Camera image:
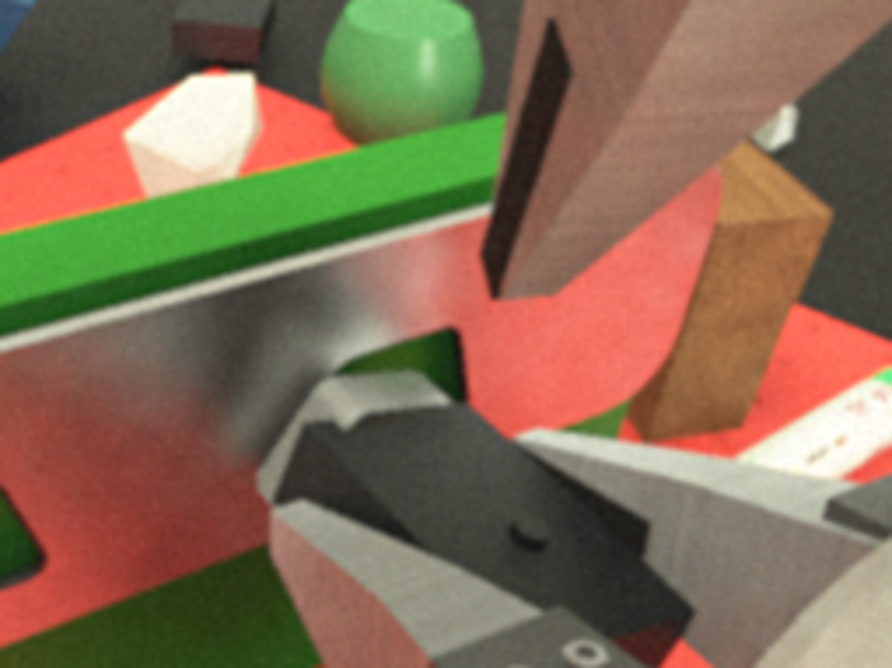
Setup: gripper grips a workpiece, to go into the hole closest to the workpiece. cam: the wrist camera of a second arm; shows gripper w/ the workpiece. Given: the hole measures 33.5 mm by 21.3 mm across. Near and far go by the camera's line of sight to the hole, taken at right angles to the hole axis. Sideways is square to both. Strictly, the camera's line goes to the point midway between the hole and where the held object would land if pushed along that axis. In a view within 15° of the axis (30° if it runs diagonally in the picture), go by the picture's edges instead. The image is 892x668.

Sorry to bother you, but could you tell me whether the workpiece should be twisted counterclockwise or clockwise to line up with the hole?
Counterclockwise

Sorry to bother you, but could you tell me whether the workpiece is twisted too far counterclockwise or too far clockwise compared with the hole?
Clockwise

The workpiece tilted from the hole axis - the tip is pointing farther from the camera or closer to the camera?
Closer

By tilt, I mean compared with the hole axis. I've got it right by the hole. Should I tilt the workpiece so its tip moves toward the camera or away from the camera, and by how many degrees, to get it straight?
Tip away from the camera, 3°

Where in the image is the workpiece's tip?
(349, 425)

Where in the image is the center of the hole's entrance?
(392, 397)

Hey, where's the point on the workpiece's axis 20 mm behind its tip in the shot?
(427, 503)

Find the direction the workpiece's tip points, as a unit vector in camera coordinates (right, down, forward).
[-0.55, -0.58, 0.59]

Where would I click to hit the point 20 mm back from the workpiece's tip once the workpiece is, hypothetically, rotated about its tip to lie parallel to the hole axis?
(420, 503)

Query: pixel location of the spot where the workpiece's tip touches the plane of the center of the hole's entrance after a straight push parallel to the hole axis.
(344, 420)

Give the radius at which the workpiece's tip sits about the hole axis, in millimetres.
9.2
